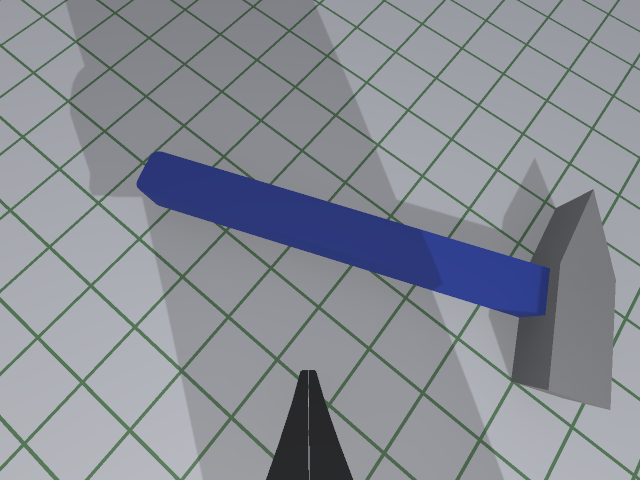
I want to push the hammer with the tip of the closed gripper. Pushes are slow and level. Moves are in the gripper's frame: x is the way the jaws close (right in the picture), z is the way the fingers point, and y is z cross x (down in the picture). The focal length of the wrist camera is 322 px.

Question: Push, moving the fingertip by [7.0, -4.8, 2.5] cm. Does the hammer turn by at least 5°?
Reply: Yes.

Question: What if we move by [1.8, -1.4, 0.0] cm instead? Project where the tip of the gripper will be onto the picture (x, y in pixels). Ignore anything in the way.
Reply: [356, 340]

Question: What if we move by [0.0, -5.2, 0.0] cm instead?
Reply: [306, 237]
